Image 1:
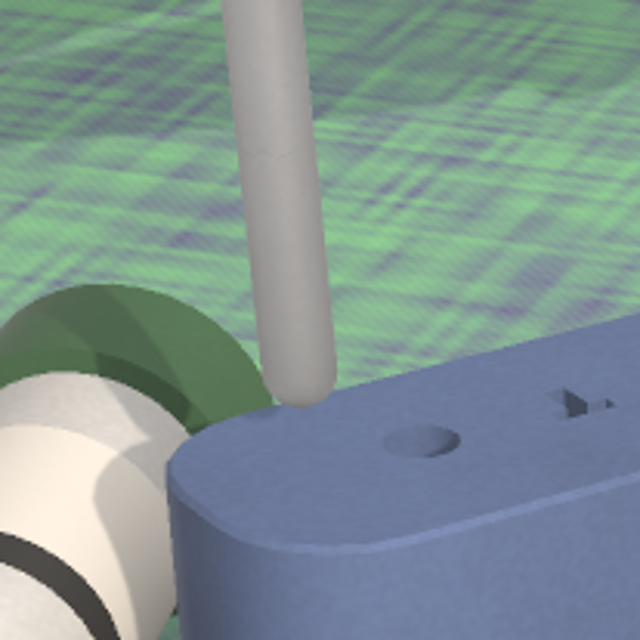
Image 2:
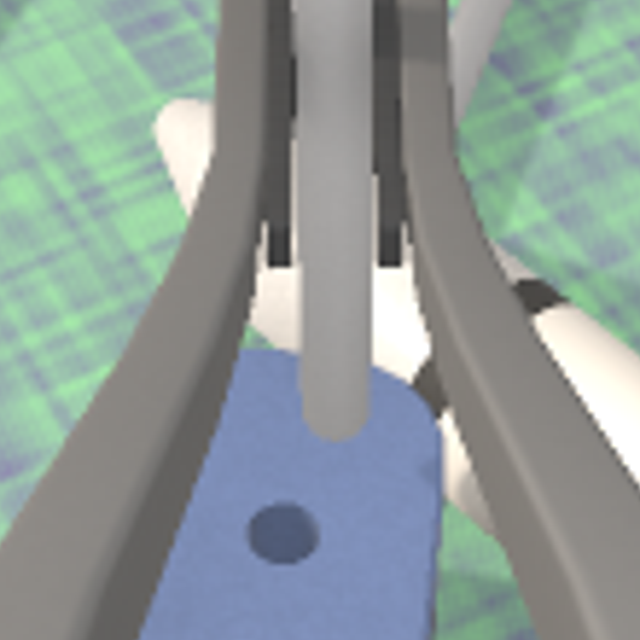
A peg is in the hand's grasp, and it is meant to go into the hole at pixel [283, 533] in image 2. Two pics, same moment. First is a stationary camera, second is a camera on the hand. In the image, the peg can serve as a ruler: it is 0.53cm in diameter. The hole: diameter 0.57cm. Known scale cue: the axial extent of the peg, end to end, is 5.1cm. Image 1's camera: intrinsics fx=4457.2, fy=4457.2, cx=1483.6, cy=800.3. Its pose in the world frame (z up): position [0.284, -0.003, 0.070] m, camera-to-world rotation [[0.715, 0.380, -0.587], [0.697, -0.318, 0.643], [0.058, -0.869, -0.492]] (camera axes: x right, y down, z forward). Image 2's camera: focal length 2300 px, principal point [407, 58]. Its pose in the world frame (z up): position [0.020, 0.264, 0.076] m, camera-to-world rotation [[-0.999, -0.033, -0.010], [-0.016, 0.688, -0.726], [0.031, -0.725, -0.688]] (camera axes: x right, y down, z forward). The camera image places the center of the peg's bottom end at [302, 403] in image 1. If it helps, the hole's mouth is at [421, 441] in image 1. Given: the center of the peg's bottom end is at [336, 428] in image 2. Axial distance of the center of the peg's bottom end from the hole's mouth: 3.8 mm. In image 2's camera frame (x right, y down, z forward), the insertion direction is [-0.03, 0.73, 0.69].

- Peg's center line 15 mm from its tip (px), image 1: [283, 212]
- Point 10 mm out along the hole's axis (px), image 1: [413, 315]
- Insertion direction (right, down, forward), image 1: [-0.06, 0.87, 0.49]
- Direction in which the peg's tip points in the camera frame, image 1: [-0.05, 0.85, 0.52]
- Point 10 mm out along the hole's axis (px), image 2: [282, 454]
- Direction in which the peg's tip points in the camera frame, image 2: [-0.02, 0.75, 0.66]
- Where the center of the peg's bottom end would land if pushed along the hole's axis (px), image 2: [335, 457]
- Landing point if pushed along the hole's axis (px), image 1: [306, 451]
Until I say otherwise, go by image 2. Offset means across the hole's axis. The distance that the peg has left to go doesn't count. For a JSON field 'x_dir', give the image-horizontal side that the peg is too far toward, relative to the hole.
right
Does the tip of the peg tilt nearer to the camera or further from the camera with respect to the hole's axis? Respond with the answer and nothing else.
Nearer
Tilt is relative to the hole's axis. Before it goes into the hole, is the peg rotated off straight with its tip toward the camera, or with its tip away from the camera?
It's rotated with its tip toward the camera.
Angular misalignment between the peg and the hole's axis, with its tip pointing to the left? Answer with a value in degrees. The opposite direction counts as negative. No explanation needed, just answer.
-1
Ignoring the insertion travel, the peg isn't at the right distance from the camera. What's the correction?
Bring it closer to the camera.
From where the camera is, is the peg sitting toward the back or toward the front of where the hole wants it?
back
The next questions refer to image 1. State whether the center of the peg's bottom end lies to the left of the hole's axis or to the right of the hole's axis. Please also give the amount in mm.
8.2 mm left
